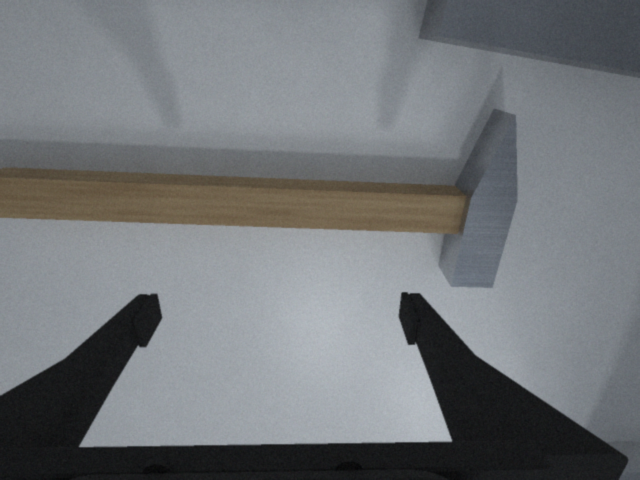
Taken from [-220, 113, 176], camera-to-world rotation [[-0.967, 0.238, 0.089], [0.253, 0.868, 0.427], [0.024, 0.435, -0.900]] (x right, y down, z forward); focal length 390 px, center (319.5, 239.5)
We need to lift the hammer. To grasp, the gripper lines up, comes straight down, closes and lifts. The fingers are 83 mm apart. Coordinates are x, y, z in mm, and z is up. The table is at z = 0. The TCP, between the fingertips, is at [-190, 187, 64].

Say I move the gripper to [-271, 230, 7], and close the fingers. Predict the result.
It's held firmly, and lifts cleanly.

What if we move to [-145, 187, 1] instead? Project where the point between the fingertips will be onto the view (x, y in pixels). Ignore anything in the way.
[203, 251]

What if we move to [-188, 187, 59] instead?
[275, 298]
